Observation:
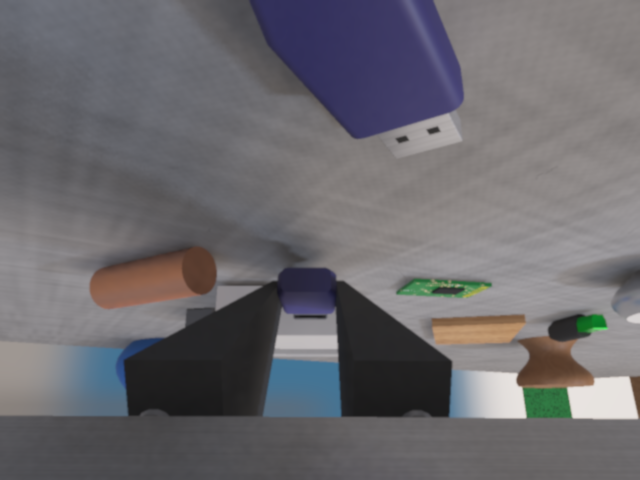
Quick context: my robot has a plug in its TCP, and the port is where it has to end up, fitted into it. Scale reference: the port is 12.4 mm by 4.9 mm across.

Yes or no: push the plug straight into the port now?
Yes. It's lined up and straight, so guide it straight in.
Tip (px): x=310, y=308
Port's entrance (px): x=310, y=312
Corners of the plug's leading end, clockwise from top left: x=294, y=302, x=326, y=302, x=326, y=314, x=294, y=314
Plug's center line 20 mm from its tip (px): x=308, y=296
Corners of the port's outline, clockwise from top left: x=294, y=305, x=326, y=305, x=326, y=318, x=294, y=318
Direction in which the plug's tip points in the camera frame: [0.01, 0.35, 0.94]
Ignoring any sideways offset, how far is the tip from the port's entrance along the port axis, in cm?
Unclear from nearly end-on: roughly 0.00 to 1.40 cm. A side view would help.
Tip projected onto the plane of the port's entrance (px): x=310, y=312
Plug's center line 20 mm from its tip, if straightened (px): x=308, y=296
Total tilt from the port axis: 0 degrees
